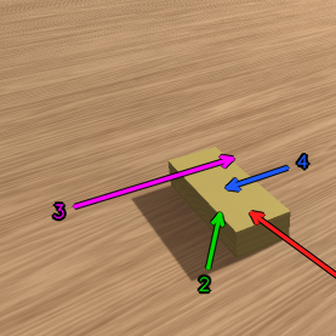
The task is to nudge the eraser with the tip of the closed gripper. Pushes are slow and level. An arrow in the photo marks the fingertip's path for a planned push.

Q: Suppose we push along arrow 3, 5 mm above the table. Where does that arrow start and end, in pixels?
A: From (75, 206) to (232, 158)

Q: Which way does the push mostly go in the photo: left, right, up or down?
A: right

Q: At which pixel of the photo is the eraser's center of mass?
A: (225, 196)

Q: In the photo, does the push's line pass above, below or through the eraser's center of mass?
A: Above it

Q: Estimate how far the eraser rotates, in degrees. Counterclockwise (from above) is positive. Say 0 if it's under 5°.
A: -53
